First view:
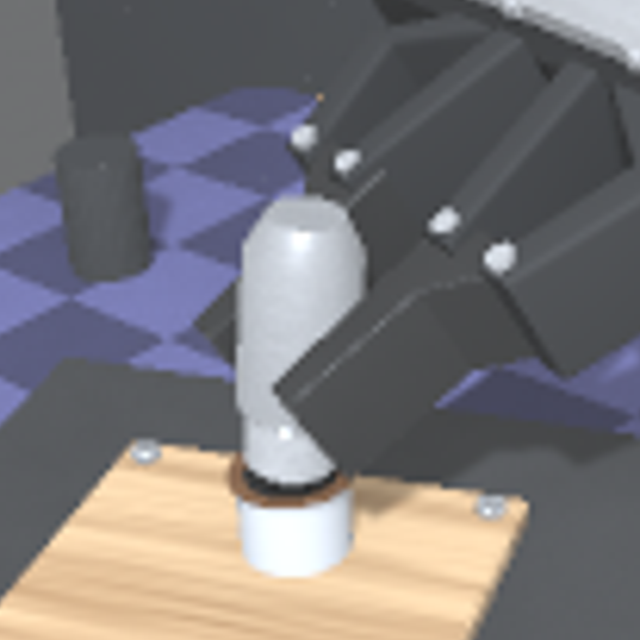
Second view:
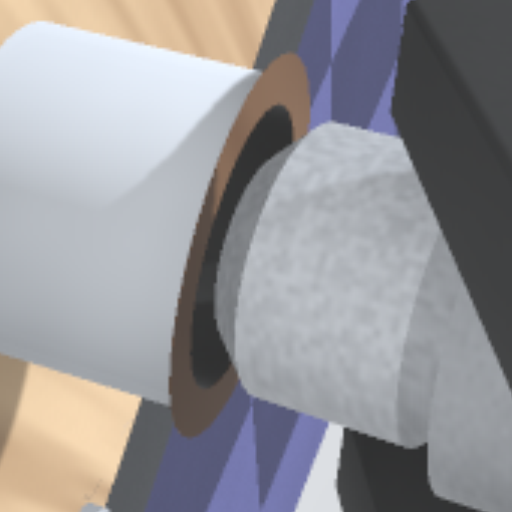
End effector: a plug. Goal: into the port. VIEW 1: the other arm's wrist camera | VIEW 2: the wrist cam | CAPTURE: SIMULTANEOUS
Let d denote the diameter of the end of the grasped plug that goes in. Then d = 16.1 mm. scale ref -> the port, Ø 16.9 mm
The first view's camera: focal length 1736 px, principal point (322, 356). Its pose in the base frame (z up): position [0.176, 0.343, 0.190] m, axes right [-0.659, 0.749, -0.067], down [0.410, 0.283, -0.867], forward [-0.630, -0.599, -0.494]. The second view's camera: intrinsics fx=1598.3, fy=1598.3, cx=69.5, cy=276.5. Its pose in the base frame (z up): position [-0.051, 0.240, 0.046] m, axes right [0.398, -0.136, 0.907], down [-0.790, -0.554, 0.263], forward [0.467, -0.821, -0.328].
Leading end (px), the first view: (289, 467)
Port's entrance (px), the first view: (291, 471)
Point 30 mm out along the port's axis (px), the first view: (277, 318)
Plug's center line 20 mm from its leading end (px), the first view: (296, 367)
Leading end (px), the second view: (260, 250)
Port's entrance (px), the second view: (244, 247)
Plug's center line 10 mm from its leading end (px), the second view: (426, 298)
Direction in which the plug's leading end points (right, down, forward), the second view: [-0.85, -0.27, 0.45]
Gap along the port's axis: 0.0009 m
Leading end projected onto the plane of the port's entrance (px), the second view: (245, 246)
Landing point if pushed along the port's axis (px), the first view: (290, 472)
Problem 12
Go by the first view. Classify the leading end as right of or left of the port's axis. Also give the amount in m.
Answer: 0.0002 m left
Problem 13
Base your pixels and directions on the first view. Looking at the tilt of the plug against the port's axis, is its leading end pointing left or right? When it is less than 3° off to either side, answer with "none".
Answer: Left
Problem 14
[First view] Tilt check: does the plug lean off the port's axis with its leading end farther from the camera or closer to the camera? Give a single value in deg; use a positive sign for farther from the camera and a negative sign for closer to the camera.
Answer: +1
